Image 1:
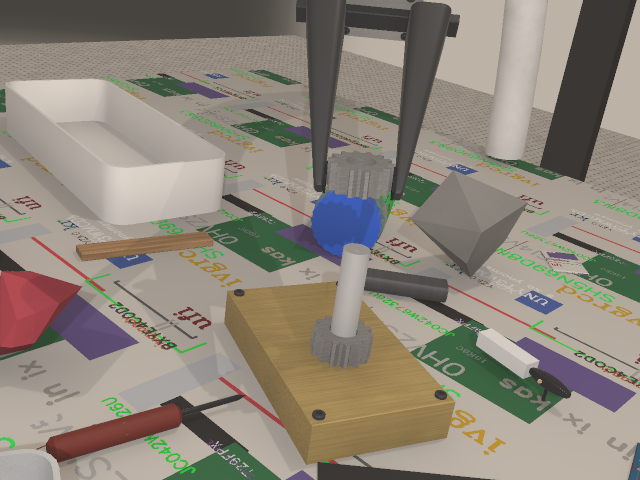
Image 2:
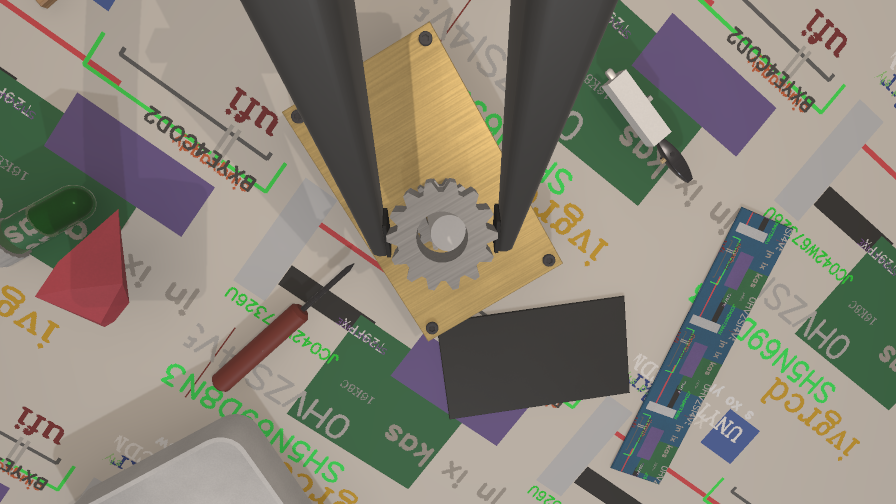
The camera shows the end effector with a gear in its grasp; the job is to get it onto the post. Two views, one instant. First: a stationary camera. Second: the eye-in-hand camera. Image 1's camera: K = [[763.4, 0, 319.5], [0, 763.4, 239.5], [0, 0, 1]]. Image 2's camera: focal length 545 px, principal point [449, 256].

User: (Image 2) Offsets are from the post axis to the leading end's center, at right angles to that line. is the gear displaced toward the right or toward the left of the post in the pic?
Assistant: toward the left

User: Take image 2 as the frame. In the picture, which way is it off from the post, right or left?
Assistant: left

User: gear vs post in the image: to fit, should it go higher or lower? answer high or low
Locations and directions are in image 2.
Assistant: low

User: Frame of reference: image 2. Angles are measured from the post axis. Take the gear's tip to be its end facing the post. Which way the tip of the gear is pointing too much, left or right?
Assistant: It points too much to the right.

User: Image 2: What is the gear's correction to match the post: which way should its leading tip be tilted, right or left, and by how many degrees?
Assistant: Left, 3 degrees

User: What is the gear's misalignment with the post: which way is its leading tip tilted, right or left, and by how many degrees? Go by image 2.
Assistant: Right, 3 degrees
